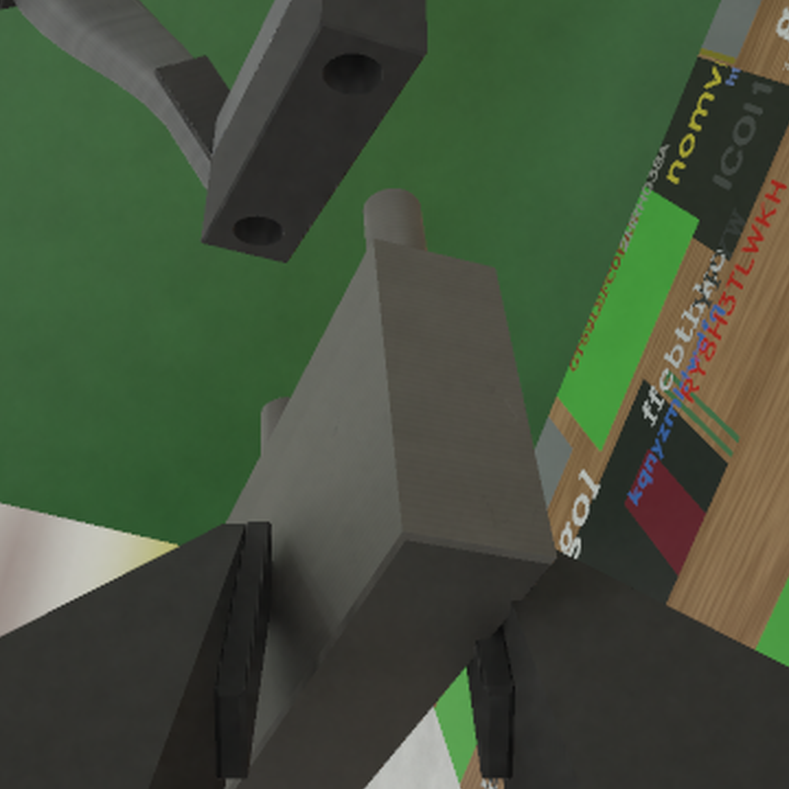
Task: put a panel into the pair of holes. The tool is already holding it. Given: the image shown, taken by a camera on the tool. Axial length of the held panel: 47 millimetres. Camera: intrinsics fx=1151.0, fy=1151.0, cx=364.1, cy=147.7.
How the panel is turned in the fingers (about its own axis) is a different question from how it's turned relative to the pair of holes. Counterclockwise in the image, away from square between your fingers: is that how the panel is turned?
No
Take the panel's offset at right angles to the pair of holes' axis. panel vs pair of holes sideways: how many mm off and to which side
5 mm, right
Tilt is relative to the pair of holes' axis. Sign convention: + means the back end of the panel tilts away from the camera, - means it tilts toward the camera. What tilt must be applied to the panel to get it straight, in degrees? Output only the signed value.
+13
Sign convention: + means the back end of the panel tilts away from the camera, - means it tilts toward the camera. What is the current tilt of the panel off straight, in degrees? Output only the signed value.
-13
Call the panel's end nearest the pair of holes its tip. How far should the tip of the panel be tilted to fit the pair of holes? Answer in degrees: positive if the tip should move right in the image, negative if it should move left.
+4°
